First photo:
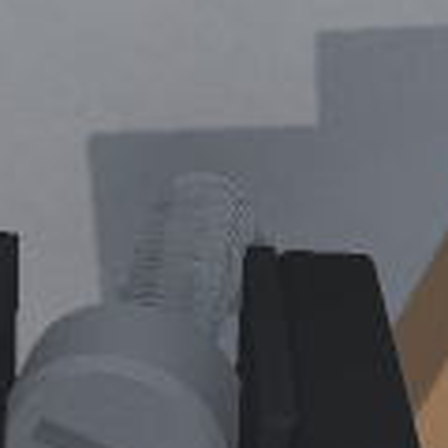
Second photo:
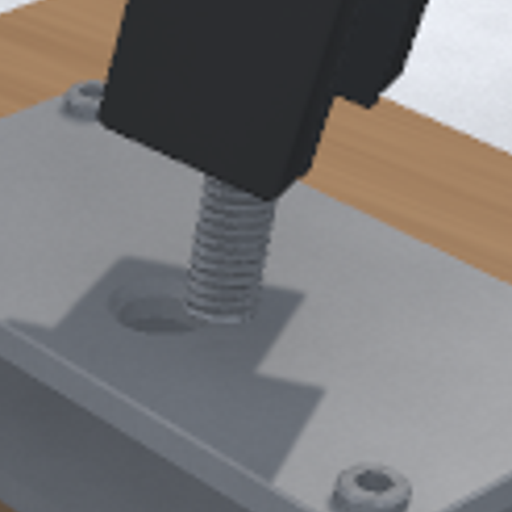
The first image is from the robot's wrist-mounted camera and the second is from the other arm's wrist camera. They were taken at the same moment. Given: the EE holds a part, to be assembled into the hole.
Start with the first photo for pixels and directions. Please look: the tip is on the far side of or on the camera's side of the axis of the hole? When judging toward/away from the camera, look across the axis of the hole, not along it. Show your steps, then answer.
The first photo: tip at [204, 216], hole at [210, 280]
The second photo: tip at [218, 310], hole at [161, 306]
Let g be the gap along the axis, d the offset away from the first photo's camera, and s the offset to the right in the first photo
s ≈ -0.4 mm
In the first photo it looks -4.9 mm out along the axis: 0.52 g + 0.86 d = -4.9
In the second photo it looks -0.1 mm out along the axis: 0.86 g + 0.17 d - 0.47 s = -0.1
Solving: g = 0.9 mm, d = -6.2 mm
Final answer: Camera's side
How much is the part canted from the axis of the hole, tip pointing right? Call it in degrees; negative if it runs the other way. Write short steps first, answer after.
Tip at [204, 216]
30 mm back along its center line: [119, 437]
If it were straight, that would be at [206, 446]
The difference has a component of 87.0 px left
At about 15.48 px/mm, that's 87.0 / 15.48 = 5.6 mm
Its rear end leans asin(5.6 / 30) = 11° that way, so its tip points right
Final answer: 11
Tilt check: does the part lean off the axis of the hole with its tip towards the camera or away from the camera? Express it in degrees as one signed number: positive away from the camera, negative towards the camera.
1
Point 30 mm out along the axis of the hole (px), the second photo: [184, 33]
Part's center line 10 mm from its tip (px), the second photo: [235, 217]
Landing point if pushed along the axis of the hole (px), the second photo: [218, 317]
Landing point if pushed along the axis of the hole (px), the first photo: [204, 210]
